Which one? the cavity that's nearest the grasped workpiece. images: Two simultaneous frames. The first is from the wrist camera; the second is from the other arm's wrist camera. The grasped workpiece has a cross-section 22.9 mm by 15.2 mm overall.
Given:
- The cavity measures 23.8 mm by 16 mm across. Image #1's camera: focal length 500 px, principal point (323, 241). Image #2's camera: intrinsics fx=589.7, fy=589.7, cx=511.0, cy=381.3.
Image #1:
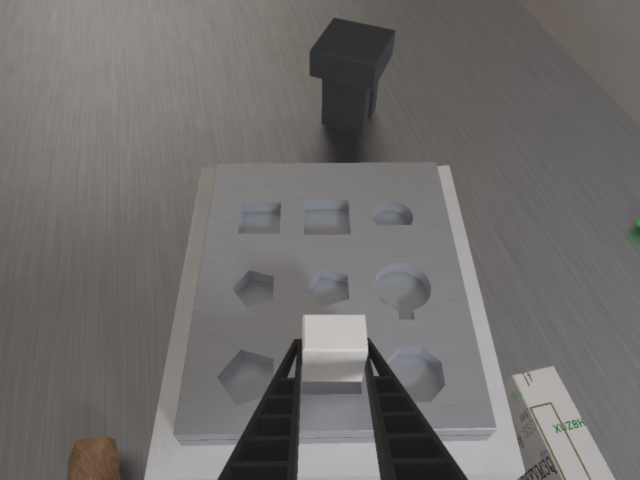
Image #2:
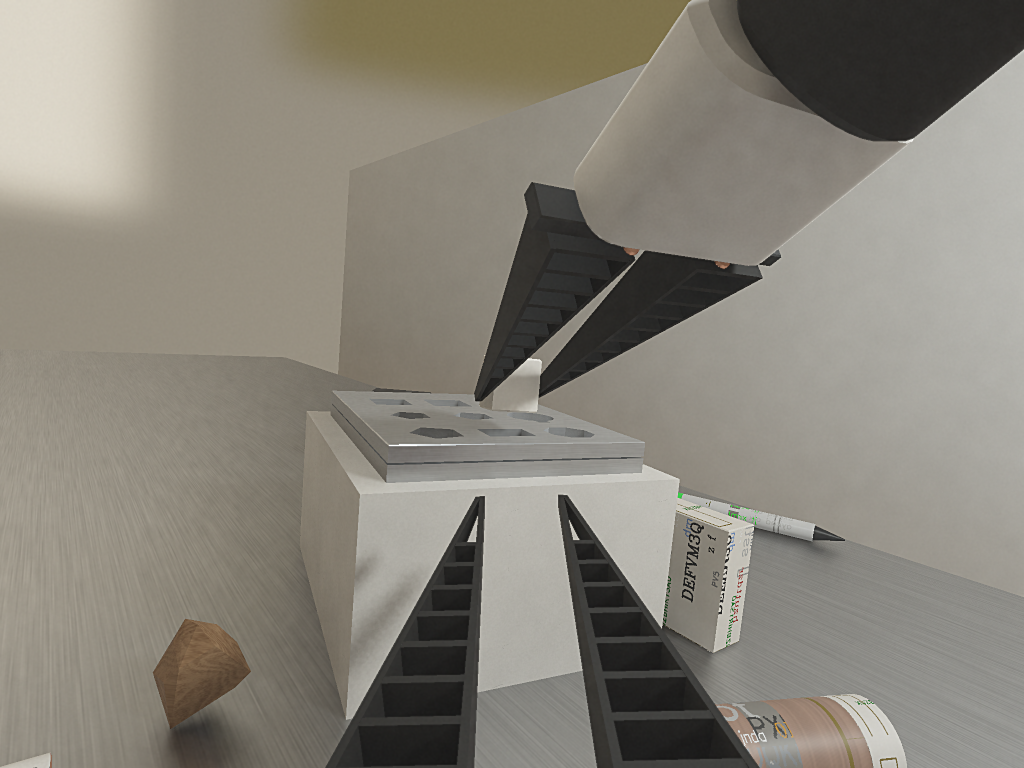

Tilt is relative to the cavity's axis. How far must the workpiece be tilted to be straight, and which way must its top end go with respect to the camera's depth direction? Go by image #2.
3.6 degrees, top end toward the camera
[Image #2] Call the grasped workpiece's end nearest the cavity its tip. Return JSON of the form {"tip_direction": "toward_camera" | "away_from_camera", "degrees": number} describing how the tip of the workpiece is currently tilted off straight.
{"tip_direction": "toward_camera", "degrees": 3.6}
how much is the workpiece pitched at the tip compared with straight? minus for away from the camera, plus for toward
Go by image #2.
+3.6°
